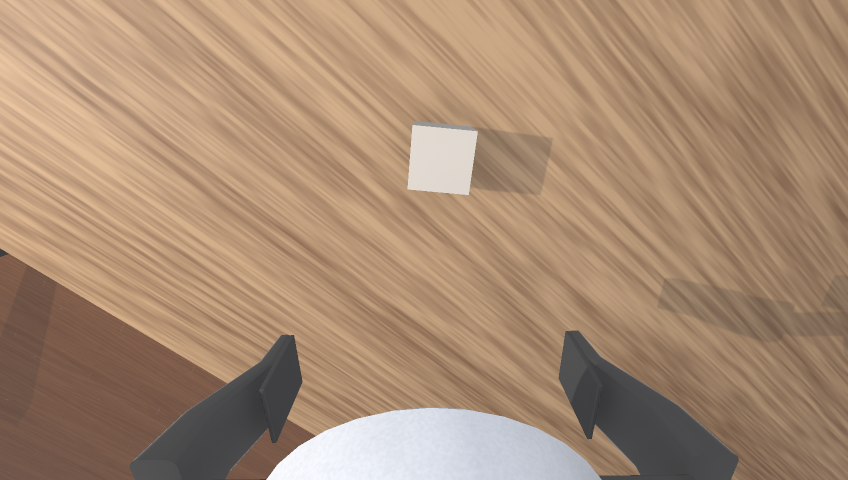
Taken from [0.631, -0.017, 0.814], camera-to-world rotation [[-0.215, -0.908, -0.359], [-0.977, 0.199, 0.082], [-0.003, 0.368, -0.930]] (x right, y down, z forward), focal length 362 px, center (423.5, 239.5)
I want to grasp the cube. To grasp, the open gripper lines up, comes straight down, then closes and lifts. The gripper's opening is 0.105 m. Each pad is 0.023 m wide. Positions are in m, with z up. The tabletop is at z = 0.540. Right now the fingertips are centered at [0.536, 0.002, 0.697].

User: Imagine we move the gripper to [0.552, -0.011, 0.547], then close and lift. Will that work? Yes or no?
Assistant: No

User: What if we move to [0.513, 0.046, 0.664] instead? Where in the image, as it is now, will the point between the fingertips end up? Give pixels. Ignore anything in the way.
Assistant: [354, 364]

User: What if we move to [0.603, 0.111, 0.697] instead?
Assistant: [90, 260]
